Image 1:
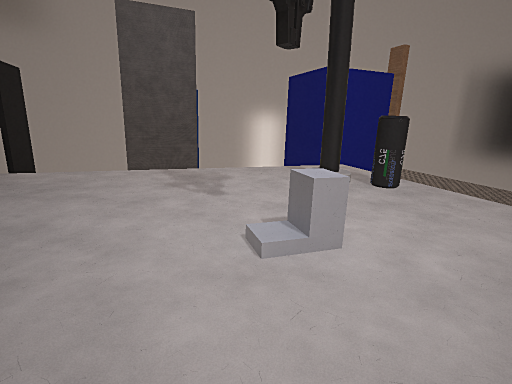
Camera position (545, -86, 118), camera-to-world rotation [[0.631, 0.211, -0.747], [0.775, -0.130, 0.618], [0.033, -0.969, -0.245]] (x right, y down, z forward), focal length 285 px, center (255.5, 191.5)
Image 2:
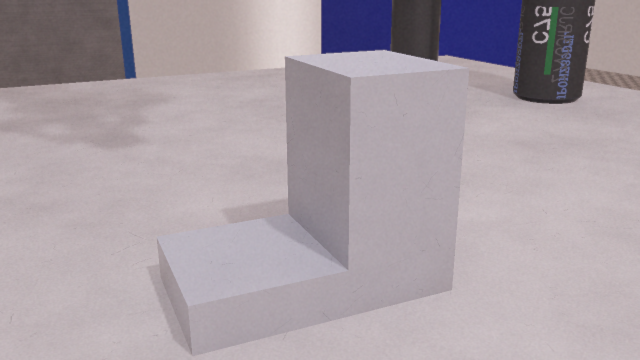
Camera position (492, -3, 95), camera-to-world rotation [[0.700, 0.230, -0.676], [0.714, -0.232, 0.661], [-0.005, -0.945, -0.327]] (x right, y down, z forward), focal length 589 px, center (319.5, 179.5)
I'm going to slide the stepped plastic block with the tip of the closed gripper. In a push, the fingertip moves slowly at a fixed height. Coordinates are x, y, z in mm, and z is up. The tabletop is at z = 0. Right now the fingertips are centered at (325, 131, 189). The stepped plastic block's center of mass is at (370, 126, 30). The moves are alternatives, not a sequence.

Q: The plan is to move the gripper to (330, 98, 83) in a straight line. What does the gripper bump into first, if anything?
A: Nothing

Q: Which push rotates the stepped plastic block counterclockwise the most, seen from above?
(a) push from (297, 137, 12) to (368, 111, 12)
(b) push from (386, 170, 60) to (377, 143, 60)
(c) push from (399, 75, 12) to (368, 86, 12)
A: (a)

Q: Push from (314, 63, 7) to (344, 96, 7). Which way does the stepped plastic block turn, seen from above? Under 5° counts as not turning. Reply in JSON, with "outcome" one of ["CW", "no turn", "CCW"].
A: {"outcome": "no turn"}

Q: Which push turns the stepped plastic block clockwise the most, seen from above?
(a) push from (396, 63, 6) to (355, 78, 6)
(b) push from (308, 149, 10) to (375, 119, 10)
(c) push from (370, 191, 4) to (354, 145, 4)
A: (a)
